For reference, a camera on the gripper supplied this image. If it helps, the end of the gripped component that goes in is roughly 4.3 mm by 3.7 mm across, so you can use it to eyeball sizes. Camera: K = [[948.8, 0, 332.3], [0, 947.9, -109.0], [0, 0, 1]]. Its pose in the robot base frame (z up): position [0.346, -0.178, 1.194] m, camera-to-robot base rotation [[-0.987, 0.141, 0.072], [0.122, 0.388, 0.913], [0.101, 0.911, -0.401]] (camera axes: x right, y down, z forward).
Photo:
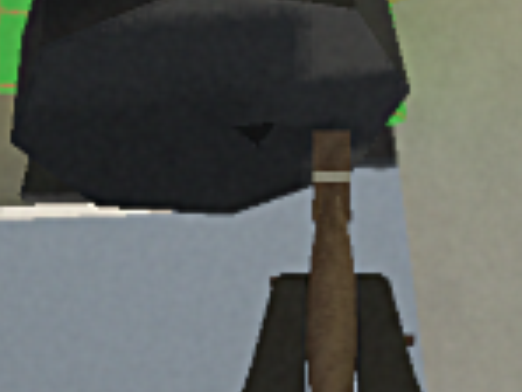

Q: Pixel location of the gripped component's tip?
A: (331, 136)
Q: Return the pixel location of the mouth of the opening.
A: (255, 131)
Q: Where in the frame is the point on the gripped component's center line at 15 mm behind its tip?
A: (331, 258)
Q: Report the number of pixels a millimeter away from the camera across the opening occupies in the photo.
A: 4.7
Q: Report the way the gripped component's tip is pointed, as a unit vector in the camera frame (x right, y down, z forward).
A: [0.00, -0.69, 0.72]
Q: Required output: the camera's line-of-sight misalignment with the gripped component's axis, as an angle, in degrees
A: 58.2
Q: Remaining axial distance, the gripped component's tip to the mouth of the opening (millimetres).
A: 1.4 mm
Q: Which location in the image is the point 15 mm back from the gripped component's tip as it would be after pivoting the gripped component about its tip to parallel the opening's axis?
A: (352, 256)
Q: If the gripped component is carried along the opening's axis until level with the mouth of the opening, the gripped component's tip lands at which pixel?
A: (330, 126)
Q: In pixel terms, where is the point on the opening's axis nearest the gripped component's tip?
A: (257, 142)
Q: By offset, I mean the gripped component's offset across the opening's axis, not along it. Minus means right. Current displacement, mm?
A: -8.8 mm
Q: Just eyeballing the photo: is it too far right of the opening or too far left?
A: It's too far right.
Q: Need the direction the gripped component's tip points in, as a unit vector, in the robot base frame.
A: [-0.05, 0.39, -0.92]
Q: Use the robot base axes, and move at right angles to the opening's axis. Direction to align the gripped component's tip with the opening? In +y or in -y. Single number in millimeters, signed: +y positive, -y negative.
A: -2.3
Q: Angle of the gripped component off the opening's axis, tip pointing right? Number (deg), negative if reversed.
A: 8.6
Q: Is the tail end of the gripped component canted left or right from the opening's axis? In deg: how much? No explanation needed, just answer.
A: 8.6 degrees left
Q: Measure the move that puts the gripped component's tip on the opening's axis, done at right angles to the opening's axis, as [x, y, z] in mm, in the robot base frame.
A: [8.6, -2.3, 0.0]
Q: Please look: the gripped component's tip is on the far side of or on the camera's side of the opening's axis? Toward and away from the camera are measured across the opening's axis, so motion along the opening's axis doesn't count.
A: far side
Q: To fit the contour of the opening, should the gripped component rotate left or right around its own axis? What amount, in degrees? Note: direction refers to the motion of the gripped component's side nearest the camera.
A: Hard to tell from this view: probably between 31.0 degrees left and 10.0 degrees right. I'd look again from closer, or from another side.
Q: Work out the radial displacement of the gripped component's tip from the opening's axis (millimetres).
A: 8.9
